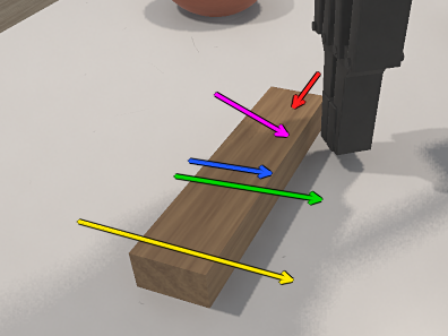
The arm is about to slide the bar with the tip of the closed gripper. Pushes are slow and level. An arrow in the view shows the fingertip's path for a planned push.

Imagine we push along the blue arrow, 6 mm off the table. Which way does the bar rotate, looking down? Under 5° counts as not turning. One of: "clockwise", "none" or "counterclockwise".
clockwise
